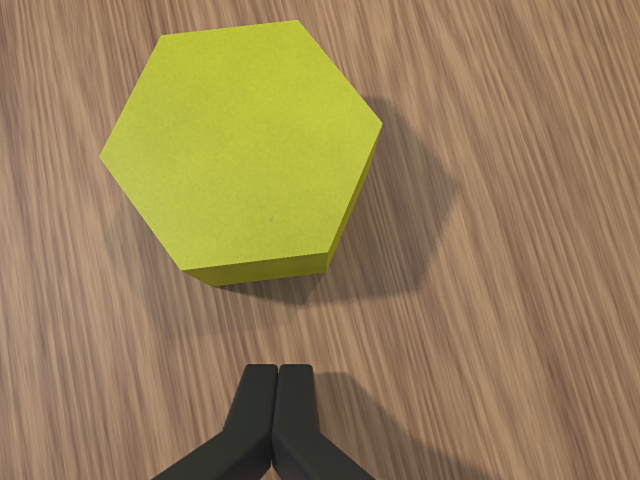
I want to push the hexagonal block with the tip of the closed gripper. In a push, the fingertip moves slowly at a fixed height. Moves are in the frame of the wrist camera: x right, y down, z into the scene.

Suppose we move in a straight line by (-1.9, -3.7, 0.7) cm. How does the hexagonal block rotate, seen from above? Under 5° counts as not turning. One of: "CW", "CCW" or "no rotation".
CW

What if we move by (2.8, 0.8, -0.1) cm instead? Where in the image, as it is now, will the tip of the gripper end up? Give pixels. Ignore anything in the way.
(388, 414)

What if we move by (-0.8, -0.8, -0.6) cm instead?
(244, 356)

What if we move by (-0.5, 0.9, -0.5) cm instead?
(256, 423)
